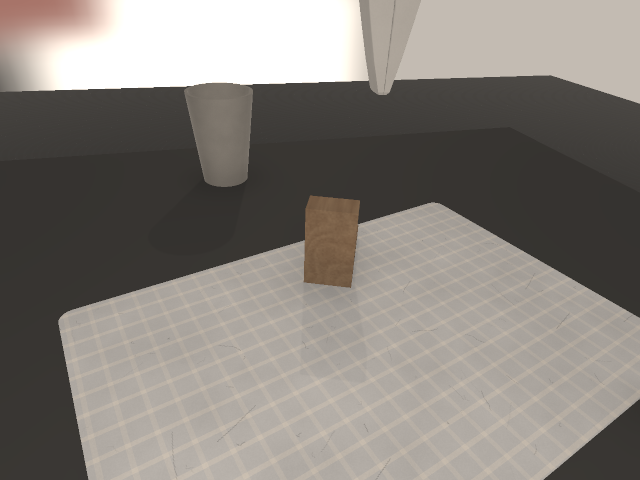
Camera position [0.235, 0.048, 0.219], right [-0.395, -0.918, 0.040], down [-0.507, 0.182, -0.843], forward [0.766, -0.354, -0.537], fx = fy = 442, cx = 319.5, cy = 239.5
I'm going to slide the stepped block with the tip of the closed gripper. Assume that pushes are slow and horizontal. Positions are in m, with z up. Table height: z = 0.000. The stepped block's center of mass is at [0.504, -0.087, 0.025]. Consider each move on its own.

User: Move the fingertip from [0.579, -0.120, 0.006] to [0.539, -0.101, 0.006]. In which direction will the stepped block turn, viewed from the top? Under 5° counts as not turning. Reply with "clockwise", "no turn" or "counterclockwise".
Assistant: no turn

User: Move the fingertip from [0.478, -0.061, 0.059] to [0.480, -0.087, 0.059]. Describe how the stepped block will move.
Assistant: It slides, and turns counterclockwise by about 15° (seen from above).

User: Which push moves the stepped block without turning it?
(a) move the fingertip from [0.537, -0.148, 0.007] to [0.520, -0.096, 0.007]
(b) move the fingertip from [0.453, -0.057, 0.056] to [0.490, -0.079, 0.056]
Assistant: (b)
